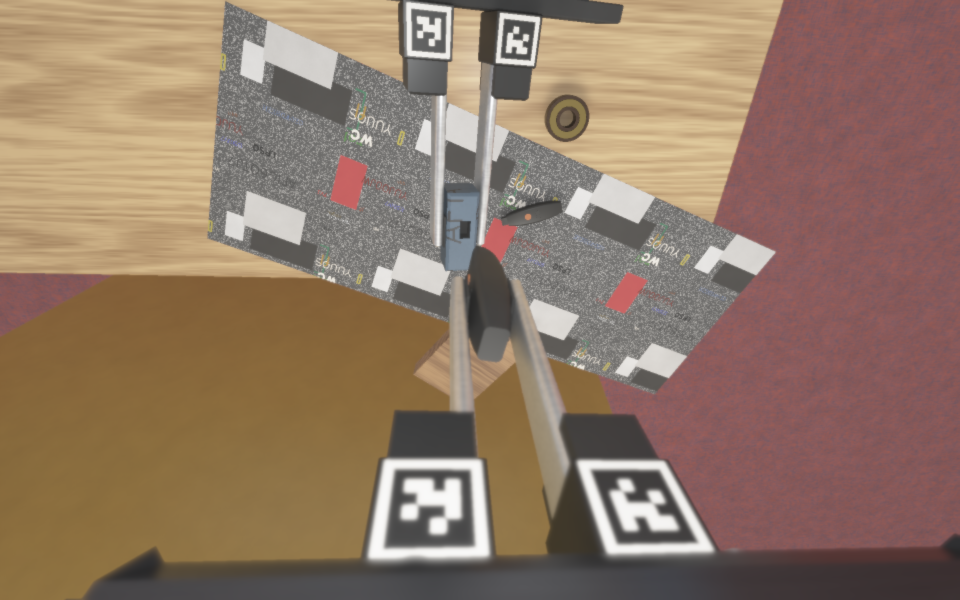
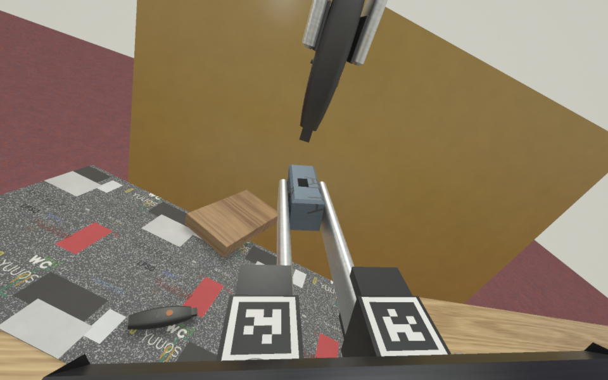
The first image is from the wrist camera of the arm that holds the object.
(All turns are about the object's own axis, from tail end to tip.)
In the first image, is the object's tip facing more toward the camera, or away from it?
Away
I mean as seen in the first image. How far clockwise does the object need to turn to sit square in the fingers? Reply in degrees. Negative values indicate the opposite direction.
-8
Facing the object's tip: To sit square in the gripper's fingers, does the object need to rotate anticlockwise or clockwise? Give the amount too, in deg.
Clockwise, 8°
